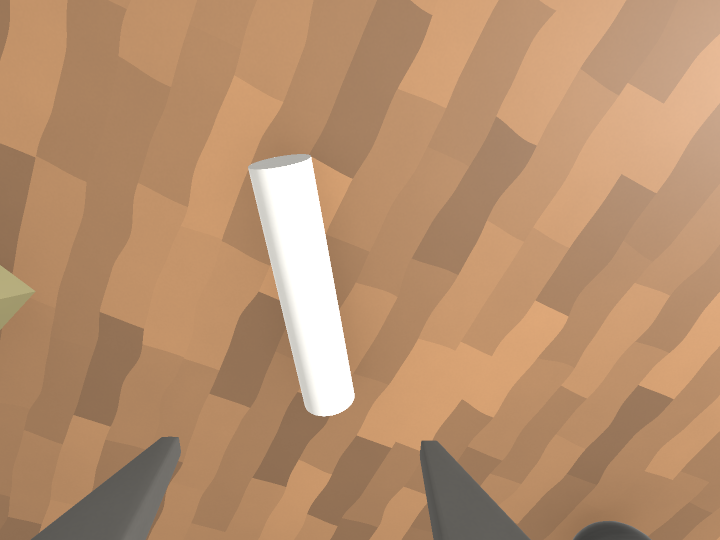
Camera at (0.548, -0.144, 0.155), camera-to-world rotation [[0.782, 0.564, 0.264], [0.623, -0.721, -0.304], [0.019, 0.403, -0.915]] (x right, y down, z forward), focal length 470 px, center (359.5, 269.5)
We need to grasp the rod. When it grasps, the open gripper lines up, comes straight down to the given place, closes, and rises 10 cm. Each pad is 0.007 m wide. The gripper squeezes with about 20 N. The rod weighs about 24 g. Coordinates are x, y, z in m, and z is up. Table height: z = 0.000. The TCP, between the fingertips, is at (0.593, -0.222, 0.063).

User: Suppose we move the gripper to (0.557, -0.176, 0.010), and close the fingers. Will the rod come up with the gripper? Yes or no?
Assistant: Yes
